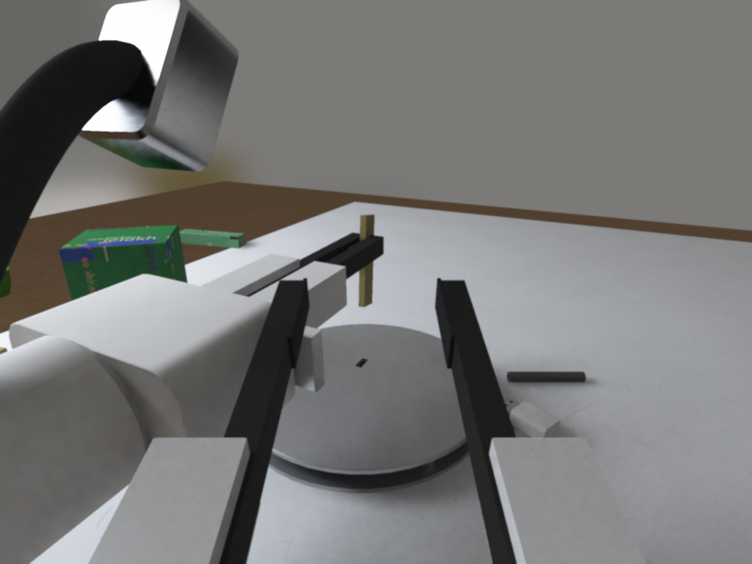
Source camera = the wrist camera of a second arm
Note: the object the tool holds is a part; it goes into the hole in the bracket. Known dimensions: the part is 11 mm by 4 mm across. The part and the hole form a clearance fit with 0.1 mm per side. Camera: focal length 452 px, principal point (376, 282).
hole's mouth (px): (362, 362)
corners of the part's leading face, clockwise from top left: (358, 306), (366, 302), (372, 303), (364, 307)
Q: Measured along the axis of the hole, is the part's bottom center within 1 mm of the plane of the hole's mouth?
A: no
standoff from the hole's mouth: 39 mm
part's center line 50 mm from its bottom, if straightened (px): (365, 226)
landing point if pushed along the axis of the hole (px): (365, 358)
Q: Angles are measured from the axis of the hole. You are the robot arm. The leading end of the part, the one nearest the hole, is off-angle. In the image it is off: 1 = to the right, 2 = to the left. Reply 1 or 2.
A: 2
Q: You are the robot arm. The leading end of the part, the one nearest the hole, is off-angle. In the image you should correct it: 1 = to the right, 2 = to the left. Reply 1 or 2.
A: 1
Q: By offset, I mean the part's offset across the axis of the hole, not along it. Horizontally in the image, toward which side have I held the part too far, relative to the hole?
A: The right.
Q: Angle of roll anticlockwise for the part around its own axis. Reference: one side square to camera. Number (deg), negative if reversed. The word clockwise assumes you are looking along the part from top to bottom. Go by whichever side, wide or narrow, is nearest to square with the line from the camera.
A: -27.0
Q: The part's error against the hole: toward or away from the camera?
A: Away
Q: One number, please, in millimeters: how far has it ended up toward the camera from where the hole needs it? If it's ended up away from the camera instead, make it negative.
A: -4 mm
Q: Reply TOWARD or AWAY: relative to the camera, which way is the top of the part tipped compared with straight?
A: AWAY
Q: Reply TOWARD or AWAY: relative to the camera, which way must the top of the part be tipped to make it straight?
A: TOWARD
